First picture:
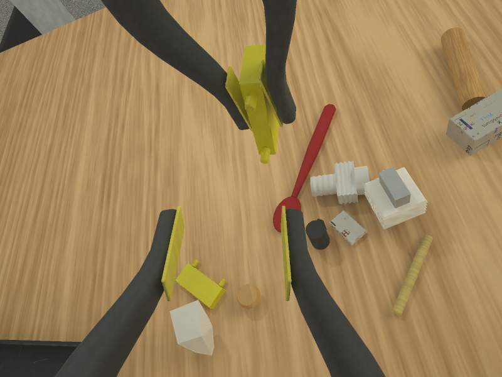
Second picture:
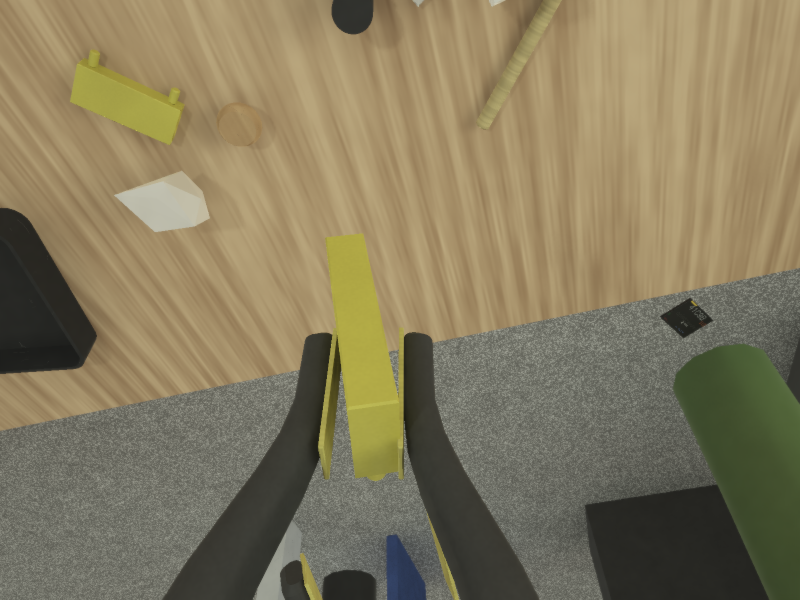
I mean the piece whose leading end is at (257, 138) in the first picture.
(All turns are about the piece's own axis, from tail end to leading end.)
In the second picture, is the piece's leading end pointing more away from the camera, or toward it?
away
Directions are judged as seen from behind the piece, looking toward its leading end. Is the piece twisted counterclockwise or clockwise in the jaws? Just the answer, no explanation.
counterclockwise
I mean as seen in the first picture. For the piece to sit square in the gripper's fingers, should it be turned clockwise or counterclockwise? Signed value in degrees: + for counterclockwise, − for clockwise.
+10
